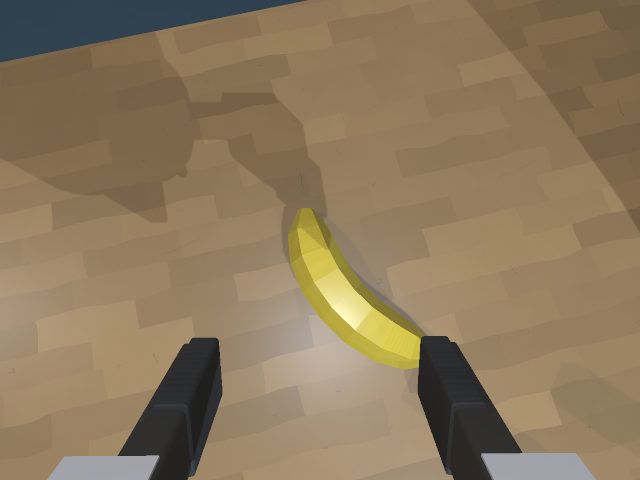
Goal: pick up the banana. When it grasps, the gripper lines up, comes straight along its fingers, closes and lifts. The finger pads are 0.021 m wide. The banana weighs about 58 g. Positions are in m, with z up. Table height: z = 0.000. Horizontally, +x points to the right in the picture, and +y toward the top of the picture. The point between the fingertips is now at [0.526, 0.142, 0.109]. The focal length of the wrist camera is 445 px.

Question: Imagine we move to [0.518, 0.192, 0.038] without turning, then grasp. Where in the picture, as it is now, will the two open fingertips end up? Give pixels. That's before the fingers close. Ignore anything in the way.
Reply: [240, 266] and [370, 265]

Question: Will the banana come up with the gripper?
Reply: No
